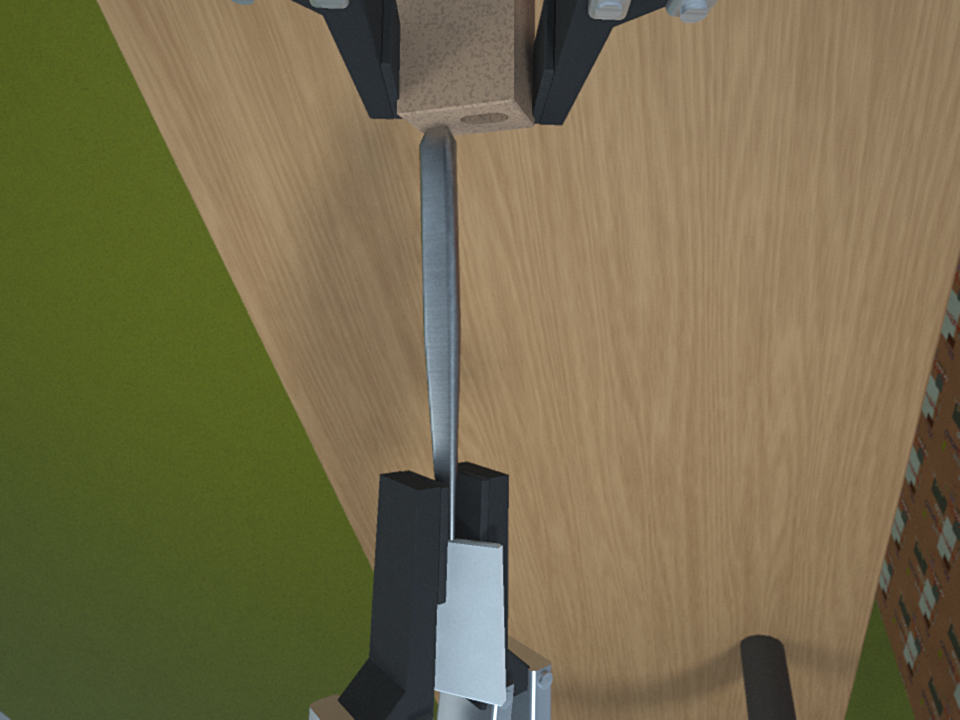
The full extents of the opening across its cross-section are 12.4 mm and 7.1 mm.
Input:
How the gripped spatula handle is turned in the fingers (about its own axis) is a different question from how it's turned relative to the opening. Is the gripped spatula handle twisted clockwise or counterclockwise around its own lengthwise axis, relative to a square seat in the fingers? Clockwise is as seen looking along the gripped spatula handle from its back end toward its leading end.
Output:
clockwise
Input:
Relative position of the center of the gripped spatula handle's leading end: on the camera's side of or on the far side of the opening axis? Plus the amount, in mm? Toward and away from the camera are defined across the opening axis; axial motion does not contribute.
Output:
4.4 mm to the far side
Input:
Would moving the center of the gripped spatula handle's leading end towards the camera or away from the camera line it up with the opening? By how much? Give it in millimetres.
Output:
4.4 mm towards
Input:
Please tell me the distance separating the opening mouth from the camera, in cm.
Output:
16.7 cm
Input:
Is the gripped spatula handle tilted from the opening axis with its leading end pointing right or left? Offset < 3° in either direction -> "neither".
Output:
neither
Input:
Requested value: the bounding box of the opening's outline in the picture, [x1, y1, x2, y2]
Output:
[460, 112, 508, 124]
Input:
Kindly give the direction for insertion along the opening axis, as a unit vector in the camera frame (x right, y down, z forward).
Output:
[0.00, -1.00, -0.05]
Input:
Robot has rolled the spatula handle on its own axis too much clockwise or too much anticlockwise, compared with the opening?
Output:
anticlockwise
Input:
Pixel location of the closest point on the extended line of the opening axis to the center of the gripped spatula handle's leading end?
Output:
(484, 123)
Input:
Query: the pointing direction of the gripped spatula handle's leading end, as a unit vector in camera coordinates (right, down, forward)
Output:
[-0.02, -1.00, 0.00]
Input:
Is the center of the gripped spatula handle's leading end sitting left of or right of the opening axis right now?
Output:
left
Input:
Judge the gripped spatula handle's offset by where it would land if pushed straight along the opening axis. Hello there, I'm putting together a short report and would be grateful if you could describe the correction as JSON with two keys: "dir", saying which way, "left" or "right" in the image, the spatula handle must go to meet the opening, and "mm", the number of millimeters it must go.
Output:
{"dir": "right", "mm": 12.0}
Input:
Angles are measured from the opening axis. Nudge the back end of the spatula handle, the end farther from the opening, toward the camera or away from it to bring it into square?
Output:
Away from it
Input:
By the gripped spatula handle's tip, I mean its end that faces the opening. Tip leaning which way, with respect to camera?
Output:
Away from the camera.
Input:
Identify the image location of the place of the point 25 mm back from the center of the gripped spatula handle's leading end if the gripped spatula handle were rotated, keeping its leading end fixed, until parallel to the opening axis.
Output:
(437, 226)
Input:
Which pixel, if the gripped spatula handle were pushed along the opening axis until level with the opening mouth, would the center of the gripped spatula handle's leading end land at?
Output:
(437, 123)
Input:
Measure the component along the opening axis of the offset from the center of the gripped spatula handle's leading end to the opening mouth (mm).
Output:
1.3
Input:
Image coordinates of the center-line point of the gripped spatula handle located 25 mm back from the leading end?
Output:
(439, 225)
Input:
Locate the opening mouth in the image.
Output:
(484, 118)
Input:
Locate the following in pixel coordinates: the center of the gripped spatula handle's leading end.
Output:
(437, 128)
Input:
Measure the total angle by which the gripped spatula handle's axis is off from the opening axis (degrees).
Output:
3
